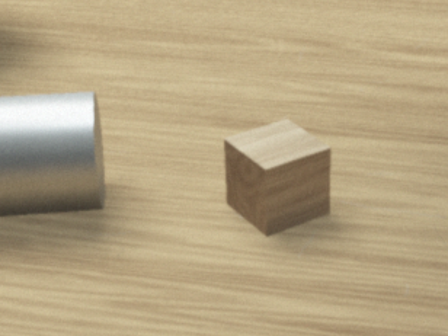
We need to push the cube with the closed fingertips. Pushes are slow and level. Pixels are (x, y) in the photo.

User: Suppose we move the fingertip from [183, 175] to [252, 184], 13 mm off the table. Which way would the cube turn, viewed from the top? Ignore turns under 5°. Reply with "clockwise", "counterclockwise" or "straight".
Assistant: counterclockwise
